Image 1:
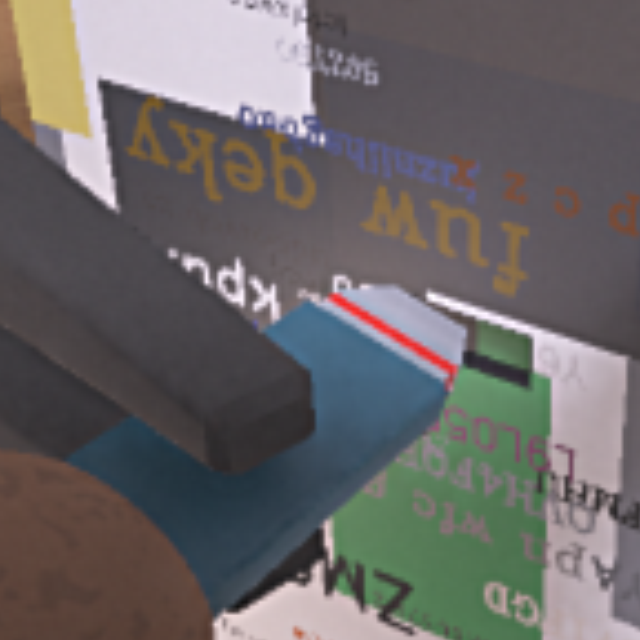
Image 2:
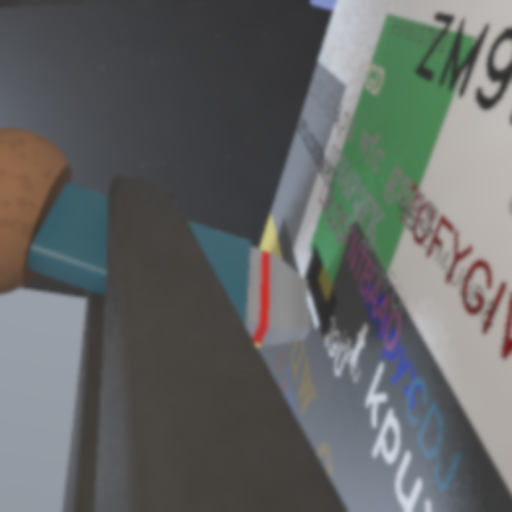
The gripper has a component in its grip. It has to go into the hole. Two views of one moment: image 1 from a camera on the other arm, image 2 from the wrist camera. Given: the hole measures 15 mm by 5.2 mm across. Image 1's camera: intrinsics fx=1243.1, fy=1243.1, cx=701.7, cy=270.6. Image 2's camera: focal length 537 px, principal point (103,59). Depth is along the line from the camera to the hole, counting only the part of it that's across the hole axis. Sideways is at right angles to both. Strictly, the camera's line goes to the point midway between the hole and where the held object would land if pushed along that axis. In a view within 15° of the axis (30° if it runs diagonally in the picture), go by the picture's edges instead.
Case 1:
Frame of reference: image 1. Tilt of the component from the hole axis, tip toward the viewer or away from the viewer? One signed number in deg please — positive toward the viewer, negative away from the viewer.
-1.2

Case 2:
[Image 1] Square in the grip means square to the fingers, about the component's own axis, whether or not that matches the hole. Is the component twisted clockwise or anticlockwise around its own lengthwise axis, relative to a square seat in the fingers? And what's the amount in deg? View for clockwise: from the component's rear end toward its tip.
Clockwise, 16.3°

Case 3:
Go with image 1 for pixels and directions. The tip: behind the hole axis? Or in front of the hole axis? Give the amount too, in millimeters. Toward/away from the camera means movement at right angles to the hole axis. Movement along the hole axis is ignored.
Behind, 0.2 mm

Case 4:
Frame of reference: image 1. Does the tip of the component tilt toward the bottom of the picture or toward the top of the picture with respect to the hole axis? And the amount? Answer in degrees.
Up, 1.6°

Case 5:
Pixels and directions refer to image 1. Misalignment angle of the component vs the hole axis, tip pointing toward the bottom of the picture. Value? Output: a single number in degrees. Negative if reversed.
-1.6

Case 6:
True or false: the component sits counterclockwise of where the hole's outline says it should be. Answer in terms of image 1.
False.

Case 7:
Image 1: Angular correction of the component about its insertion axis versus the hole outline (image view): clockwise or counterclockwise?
counterclockwise

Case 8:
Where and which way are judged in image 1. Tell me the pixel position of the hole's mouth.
(462,339)

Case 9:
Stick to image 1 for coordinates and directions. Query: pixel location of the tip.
(427,317)

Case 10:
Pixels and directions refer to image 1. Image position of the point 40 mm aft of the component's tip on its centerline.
(102,567)

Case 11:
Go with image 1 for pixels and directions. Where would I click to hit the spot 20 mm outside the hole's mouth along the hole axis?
(326,443)

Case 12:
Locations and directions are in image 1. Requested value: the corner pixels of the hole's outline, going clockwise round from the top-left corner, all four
(399,295), (528,338), (527,384), (400,339)

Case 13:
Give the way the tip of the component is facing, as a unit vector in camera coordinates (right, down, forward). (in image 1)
[0.39, -0.41, 0.82]

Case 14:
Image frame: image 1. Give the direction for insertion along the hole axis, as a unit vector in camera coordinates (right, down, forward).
[0.42, -0.40, 0.81]

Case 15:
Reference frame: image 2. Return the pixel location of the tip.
(305,309)

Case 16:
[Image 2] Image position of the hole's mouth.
(319,287)

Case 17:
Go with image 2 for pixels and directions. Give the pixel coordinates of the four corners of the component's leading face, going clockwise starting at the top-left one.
(307,280), (310,328), (304,339), (302,291)

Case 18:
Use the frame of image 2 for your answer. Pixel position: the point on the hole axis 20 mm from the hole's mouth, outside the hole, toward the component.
(188,247)

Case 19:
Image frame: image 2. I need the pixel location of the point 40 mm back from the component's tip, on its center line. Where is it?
(51,223)

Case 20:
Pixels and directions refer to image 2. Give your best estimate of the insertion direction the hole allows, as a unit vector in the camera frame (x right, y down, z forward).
[0.96, 0.25, -0.15]

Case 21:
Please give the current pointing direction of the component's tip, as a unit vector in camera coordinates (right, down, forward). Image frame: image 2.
[0.95, 0.26, -0.18]

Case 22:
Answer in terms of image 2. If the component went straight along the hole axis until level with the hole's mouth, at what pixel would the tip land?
(317,312)

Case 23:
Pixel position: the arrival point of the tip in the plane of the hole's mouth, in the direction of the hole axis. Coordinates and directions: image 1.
(438,309)
